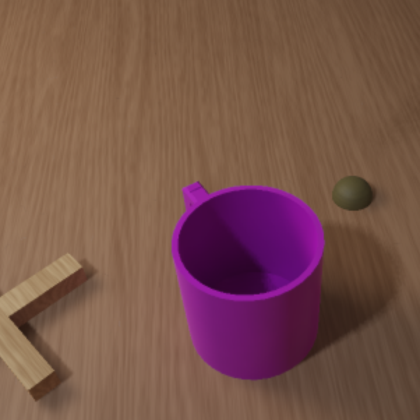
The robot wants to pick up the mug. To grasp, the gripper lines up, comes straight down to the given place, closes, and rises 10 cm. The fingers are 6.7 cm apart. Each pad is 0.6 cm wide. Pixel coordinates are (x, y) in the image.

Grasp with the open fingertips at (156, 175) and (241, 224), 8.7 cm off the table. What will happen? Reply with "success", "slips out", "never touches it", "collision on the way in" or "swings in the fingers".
never touches it
